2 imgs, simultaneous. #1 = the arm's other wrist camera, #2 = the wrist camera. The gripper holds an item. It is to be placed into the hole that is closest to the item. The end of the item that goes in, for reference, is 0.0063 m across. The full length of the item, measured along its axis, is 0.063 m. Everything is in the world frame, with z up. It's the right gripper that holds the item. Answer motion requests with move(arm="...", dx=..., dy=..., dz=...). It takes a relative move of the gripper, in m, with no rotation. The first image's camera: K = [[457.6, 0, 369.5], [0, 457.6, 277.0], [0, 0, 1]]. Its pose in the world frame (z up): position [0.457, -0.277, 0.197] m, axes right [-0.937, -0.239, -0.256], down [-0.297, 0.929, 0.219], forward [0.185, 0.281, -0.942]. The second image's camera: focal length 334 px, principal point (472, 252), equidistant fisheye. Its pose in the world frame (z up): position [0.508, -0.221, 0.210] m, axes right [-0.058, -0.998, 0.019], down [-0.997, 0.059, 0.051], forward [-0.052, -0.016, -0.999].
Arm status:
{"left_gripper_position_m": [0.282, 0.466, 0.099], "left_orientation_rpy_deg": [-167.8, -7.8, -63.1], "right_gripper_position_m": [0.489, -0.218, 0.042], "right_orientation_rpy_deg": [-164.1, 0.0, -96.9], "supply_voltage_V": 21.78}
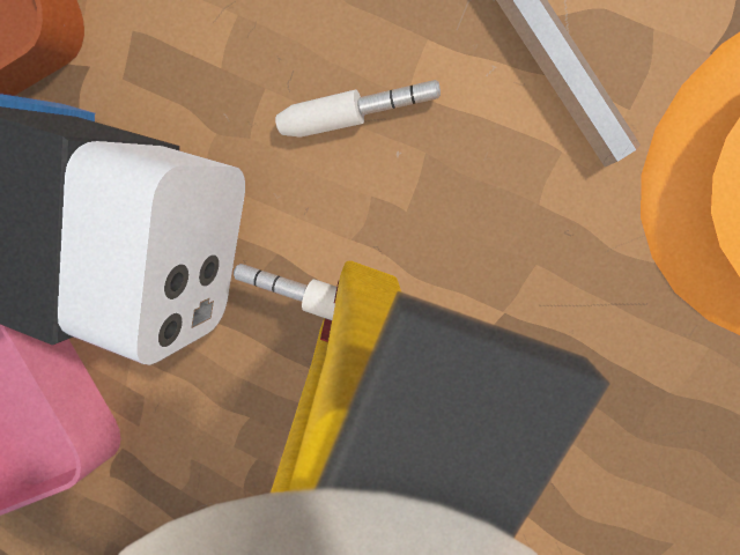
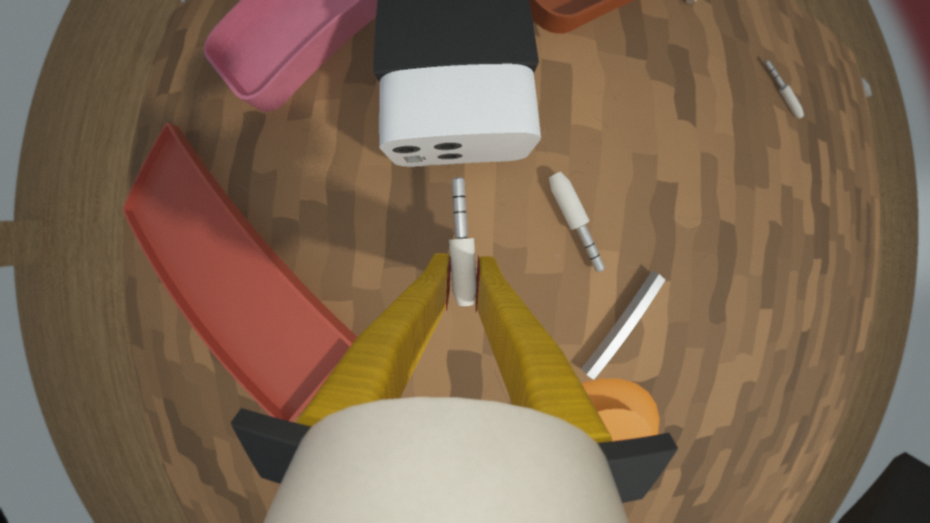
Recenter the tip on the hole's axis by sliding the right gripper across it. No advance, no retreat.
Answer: move(arm="right", dx=0.000, dy=0.003, dz=0.000)
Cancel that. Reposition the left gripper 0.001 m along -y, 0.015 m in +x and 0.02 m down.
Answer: move(arm="left", dx=0.015, dy=-0.001, dz=-0.020)
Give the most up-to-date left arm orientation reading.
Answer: [-167.8, -7.8, -63.1]
